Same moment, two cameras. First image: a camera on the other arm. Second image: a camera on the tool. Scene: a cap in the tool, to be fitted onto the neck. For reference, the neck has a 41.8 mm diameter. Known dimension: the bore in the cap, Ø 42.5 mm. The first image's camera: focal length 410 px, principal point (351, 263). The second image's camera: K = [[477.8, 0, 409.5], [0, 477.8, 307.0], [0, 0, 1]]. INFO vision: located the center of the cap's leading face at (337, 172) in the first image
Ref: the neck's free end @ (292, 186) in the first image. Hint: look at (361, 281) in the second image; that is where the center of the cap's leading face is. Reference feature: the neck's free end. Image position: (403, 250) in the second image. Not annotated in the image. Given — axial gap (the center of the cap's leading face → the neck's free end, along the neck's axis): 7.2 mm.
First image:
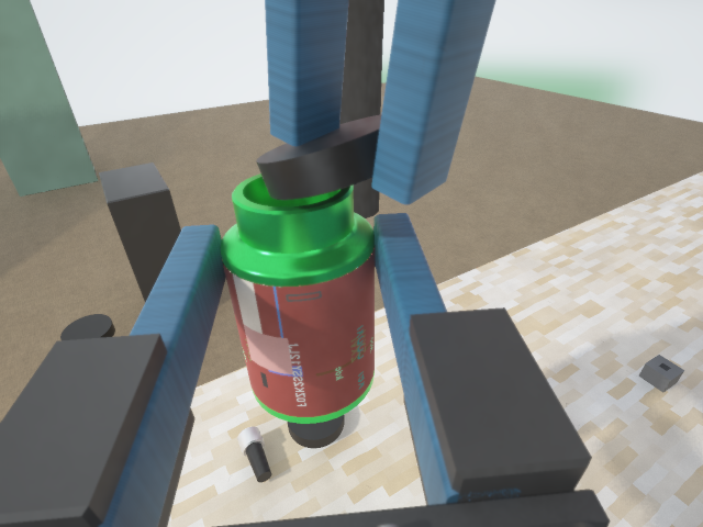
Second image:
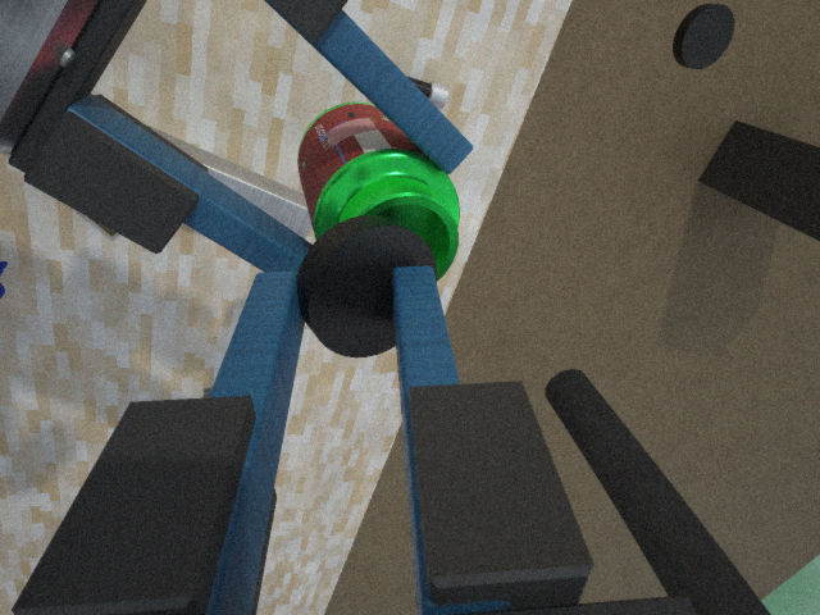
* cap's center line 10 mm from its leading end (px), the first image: (327, 141)
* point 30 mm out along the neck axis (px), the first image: (282, 94)
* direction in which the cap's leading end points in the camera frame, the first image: [0.29, 0.87, 0.41]
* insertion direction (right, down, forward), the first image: [0.03, 0.85, 0.53]
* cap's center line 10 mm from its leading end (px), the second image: (375, 293)
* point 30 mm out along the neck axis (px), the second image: (429, 298)
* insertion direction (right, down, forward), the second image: [-0.27, -0.57, 0.77]
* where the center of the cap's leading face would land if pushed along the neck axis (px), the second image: (357, 270)
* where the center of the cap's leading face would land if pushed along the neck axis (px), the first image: (338, 192)
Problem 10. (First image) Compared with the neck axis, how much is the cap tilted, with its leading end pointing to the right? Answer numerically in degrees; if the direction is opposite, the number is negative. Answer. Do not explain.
14
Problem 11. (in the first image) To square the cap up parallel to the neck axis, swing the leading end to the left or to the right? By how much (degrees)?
14° left
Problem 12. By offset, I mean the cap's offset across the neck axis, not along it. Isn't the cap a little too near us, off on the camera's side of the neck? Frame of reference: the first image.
Yes
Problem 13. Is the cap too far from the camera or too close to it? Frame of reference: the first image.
Too close to the camera, by 8.4 mm.
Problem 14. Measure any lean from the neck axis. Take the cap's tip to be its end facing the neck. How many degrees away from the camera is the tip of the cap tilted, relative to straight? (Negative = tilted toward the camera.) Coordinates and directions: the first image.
-8°
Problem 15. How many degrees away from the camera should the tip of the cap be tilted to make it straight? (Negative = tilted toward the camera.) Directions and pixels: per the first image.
8°
